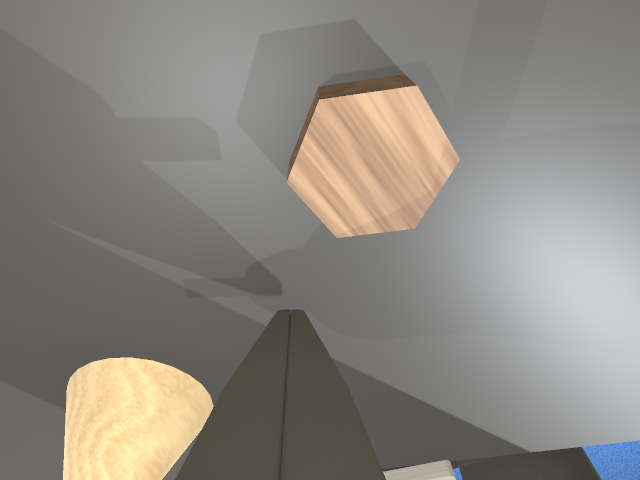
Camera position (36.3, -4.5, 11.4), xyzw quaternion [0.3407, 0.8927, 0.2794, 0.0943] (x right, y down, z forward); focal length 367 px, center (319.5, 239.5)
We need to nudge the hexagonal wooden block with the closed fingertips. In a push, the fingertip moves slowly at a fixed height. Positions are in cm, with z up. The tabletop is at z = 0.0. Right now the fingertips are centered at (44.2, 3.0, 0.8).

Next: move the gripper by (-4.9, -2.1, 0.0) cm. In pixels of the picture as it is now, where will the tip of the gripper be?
(354, 211)

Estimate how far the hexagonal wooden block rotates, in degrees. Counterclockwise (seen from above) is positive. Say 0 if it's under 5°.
0

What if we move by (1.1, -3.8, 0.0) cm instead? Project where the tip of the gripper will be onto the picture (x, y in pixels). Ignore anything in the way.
(198, 276)
